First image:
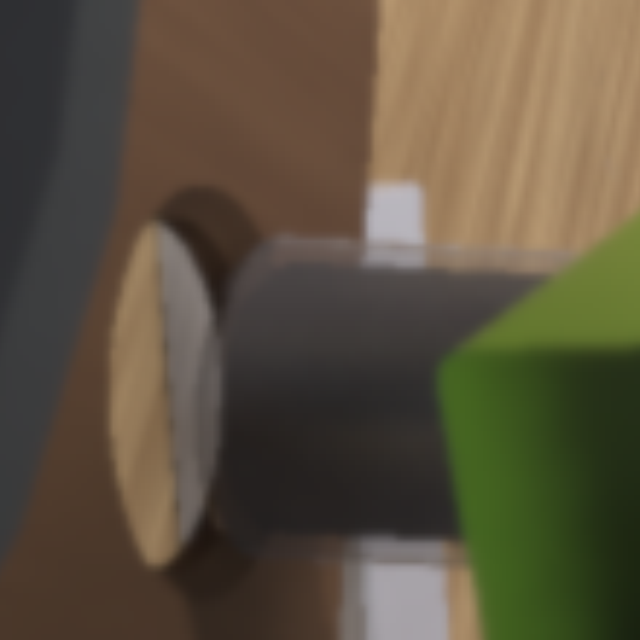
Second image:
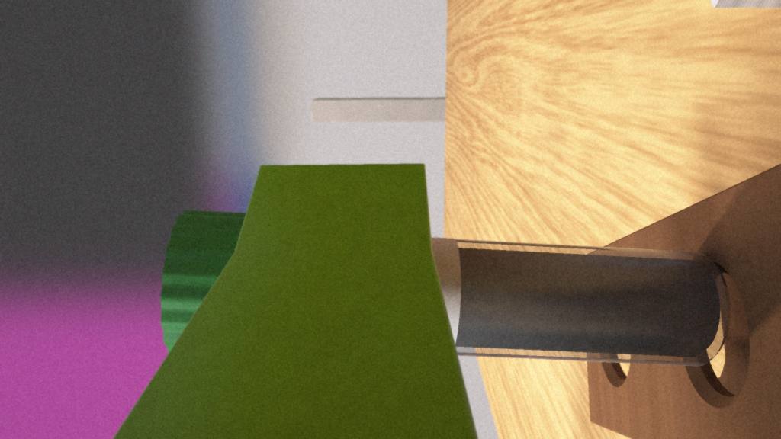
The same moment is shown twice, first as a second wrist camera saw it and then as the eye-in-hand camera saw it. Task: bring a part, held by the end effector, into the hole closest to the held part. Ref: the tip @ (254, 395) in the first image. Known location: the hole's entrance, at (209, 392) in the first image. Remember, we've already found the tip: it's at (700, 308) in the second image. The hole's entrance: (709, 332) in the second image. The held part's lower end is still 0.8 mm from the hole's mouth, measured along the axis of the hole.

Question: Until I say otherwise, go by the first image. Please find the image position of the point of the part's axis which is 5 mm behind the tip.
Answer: (347, 399)
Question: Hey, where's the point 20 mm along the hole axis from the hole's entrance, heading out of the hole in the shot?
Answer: (588, 380)
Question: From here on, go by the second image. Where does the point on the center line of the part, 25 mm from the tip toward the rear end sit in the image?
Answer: (539, 300)
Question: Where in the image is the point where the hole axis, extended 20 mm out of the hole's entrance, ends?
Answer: (576, 333)
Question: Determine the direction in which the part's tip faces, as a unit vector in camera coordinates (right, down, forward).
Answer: [1.00, 0.06, 0.05]
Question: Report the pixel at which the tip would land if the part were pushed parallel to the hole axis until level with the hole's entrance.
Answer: (706, 308)
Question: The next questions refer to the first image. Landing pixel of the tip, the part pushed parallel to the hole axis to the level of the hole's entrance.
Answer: (239, 395)
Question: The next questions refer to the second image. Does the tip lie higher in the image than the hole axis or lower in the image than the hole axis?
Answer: Higher
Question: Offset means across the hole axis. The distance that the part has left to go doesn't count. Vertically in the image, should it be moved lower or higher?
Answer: Lower
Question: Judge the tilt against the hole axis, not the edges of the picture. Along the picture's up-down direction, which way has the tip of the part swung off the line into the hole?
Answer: Downward
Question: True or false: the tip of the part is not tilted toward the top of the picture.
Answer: True
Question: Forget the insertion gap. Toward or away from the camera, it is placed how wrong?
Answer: Too far away from the camera
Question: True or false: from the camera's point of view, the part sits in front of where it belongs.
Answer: False
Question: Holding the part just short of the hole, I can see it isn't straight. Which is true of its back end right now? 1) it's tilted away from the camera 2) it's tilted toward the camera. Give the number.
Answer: 2
